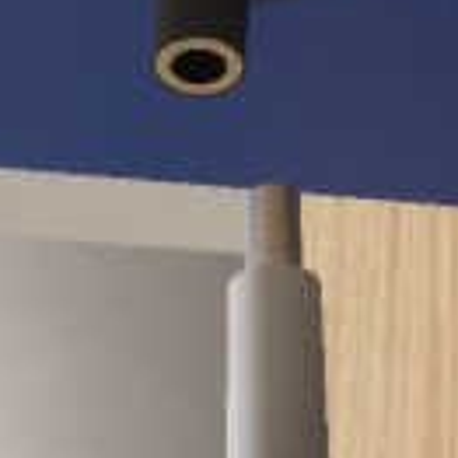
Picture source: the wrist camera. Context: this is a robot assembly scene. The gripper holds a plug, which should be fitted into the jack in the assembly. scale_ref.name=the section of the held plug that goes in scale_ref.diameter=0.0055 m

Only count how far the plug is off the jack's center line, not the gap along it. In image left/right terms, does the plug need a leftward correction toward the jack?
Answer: Yes
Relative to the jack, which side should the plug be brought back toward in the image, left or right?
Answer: Left
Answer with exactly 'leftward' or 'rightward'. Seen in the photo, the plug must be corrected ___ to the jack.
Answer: leftward
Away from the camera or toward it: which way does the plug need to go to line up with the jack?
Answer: toward
